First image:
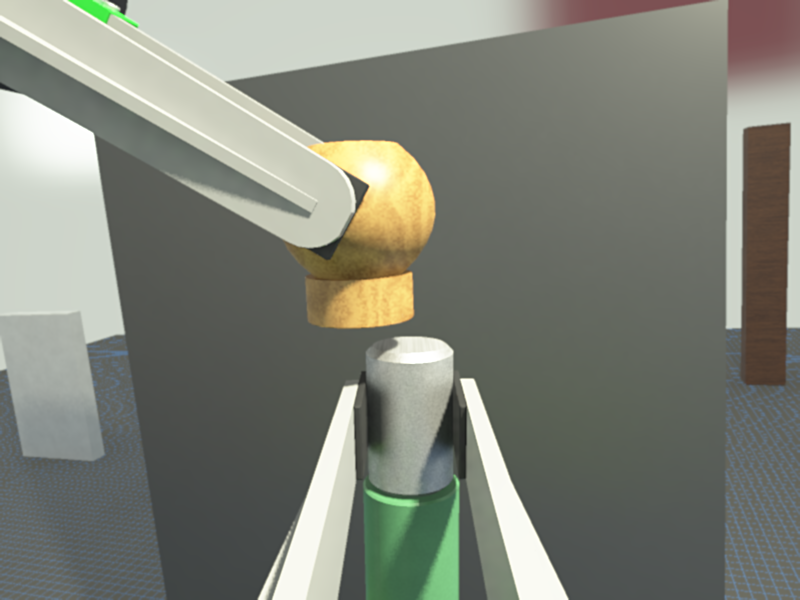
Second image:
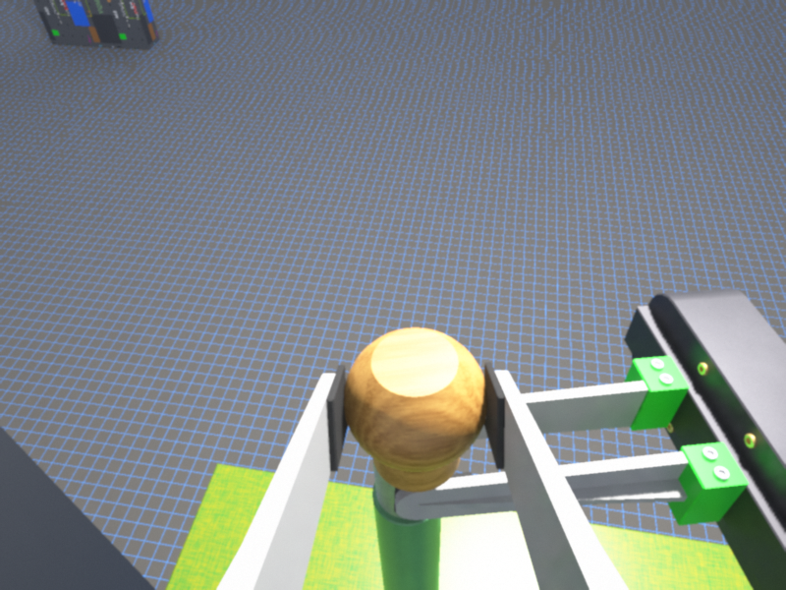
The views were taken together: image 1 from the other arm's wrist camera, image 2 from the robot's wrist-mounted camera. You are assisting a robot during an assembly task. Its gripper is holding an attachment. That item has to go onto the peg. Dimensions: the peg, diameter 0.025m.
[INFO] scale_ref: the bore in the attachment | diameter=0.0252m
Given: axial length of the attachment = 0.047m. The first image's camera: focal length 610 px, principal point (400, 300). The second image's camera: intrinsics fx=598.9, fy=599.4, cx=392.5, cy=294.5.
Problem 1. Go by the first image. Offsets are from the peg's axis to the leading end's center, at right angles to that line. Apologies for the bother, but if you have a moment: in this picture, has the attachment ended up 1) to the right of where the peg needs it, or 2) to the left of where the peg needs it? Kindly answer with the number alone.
2
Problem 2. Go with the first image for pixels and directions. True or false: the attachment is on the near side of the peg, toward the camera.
True
